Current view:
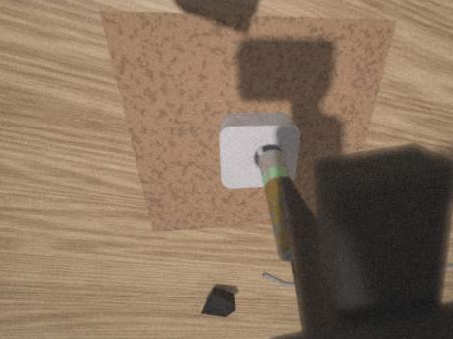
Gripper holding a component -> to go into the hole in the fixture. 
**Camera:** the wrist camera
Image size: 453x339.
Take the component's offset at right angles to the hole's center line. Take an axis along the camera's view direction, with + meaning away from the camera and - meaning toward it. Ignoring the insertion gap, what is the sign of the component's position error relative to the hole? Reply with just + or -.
-

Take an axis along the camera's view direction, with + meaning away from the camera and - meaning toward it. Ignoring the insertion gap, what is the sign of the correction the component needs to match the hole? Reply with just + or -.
+

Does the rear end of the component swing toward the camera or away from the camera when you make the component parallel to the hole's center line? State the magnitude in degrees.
Toward, 13 degrees

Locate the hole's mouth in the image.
(269,158)

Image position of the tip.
(271,159)

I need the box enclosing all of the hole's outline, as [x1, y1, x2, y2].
[255, 145, 283, 170]

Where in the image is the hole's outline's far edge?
(272,169)

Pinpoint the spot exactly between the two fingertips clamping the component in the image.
(288,213)

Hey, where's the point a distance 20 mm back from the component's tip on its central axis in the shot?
(279,189)

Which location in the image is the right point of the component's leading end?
(283,155)

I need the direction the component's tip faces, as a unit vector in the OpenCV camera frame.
[-0.15, -0.62, 0.77]

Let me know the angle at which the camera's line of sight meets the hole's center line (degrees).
35 degrees

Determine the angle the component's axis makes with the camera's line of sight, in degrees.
48 degrees

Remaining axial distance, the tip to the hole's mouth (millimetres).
8 mm

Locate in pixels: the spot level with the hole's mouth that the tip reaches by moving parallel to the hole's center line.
(268,151)

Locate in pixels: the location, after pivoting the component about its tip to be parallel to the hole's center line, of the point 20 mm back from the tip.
(278,182)
